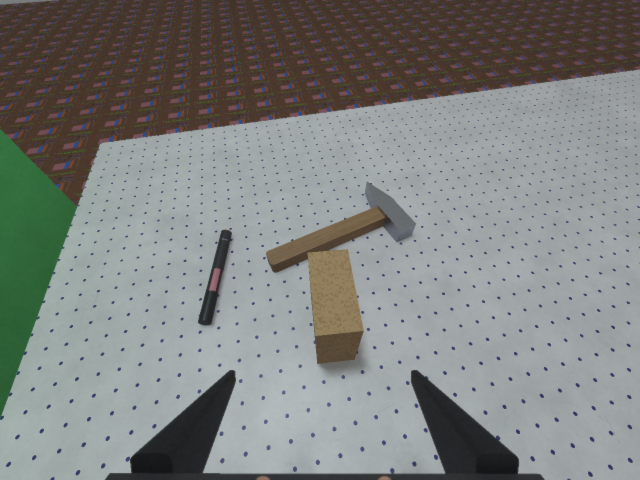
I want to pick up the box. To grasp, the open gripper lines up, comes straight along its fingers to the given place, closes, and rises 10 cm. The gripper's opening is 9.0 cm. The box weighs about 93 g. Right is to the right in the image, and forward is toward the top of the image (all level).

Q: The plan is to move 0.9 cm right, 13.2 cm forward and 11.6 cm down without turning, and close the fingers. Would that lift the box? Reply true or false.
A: true

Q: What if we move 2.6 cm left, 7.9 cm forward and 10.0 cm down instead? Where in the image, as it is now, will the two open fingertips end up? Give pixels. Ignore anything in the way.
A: (247, 309) and (342, 309)

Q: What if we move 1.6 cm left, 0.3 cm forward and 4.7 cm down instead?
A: (230, 386) and (368, 386)

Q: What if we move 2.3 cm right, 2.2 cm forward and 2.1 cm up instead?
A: (279, 319) and (459, 318)

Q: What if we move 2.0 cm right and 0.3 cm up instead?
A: (274, 374) and (452, 374)
